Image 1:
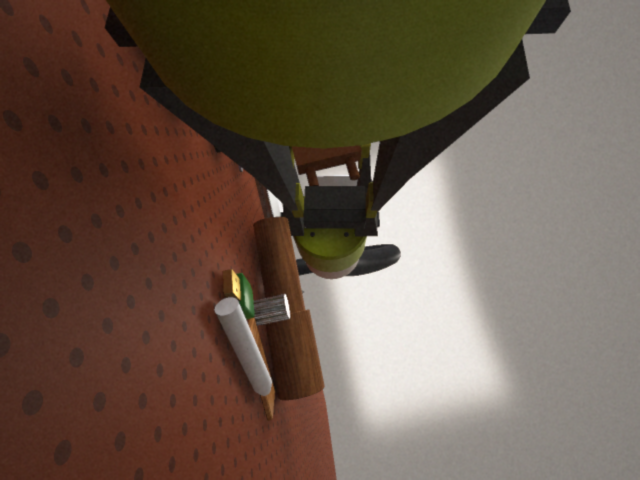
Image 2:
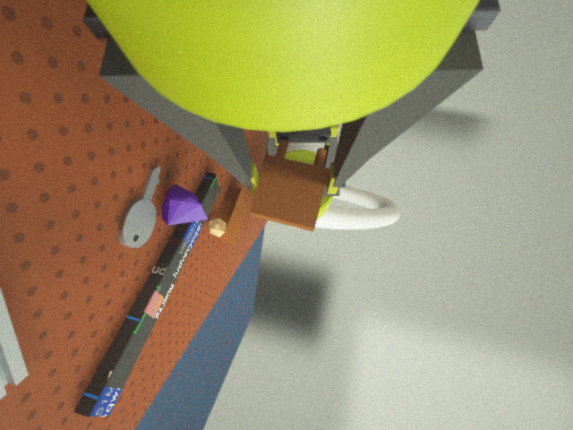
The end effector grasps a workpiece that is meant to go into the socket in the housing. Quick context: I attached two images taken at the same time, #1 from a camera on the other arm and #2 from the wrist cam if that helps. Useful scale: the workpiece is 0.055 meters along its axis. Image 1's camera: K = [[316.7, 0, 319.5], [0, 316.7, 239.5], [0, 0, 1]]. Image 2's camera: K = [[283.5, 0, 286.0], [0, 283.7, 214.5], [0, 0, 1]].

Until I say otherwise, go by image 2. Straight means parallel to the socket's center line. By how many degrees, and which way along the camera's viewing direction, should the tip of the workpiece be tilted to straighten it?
4° away from the camera

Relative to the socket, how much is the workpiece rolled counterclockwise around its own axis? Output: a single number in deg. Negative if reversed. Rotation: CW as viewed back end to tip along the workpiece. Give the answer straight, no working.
0

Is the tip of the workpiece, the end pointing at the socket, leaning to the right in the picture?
Yes

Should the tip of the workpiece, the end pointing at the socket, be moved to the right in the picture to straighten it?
No

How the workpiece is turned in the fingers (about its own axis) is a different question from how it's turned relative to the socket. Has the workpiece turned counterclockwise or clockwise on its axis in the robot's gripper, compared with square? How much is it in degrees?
Counterclockwise, 1°
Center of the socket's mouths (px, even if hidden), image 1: [334, 190]
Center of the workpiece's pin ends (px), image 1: [334, 183]
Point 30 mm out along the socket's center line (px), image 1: [335, 149]
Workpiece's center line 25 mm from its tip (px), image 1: [325, 149]
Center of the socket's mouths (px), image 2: [303, 139]
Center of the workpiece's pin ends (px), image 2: [303, 145]
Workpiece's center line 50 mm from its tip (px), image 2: [284, 215]
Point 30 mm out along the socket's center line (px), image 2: [303, 179]
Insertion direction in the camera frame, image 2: [0.01, -0.96, 0.27]
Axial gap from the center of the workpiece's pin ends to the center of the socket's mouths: 5 mm
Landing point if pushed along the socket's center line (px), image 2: [303, 139]
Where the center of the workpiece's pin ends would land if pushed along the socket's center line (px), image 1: [334, 189]
